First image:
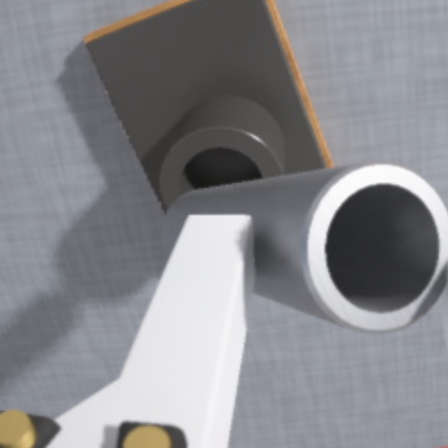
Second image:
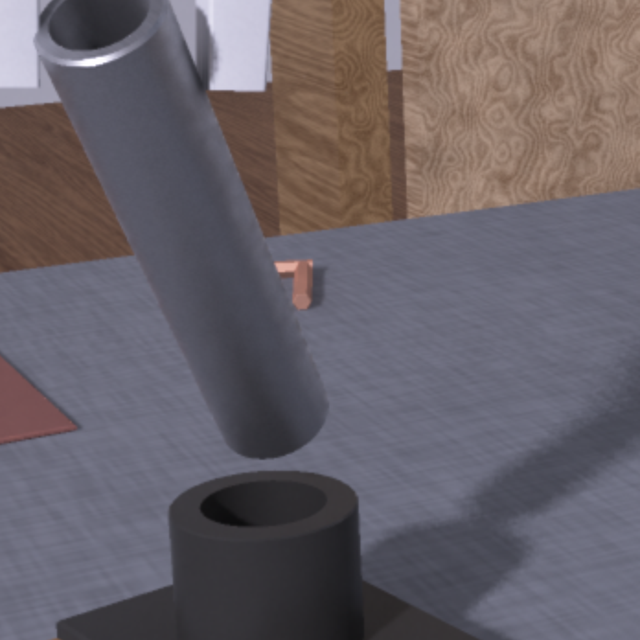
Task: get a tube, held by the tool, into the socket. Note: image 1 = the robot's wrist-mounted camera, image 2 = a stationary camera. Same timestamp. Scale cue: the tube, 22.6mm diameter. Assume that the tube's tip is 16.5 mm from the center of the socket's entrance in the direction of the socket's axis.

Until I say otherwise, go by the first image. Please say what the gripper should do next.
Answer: Swing the tube's rear end 13° to the left and 32° further from the camera, pivoting on its tip. Move the tube 3.0 mm to the right and 6.2 mm nearer to the camera. Then guide it straight in.
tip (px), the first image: [202, 229]
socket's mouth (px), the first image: [221, 186]
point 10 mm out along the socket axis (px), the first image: [218, 201]
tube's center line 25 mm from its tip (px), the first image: [225, 232]
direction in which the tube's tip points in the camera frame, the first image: [-0.42, 0.08, 0.90]
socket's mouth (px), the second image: [263, 503]
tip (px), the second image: [274, 413]
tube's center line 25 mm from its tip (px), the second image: [239, 334]
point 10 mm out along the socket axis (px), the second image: [260, 455]
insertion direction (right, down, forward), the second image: [0.02, 0.97, 0.26]
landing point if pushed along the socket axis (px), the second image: [278, 491]
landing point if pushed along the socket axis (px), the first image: [208, 202]
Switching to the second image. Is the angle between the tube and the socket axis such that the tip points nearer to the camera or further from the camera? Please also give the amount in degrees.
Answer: 32° further
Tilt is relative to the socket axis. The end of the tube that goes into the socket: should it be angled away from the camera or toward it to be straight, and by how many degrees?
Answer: Toward the camera, 32°
